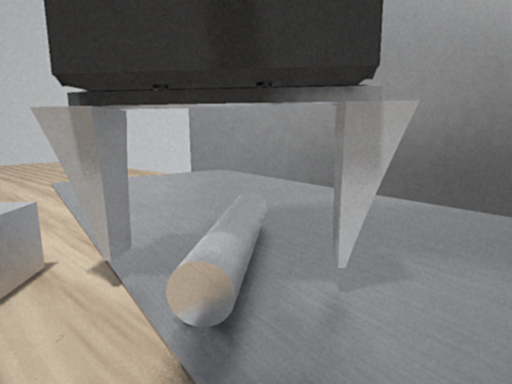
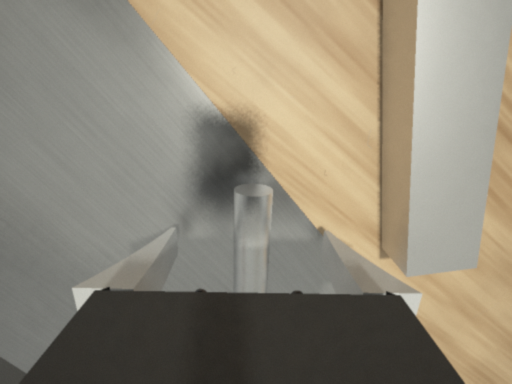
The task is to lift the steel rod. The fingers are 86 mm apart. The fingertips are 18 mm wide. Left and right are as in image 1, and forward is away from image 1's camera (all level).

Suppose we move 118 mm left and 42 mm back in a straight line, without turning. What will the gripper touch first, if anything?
The steel bar
